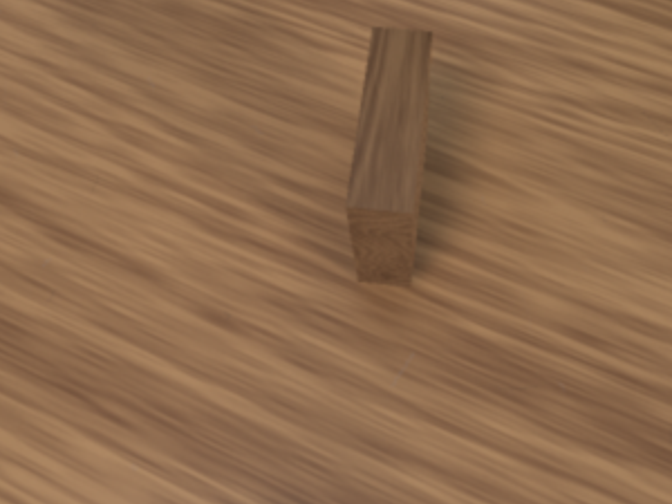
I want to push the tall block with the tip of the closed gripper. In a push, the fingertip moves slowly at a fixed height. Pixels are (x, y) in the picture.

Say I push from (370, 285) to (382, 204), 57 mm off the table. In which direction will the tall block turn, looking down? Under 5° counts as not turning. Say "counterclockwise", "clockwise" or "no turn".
no turn
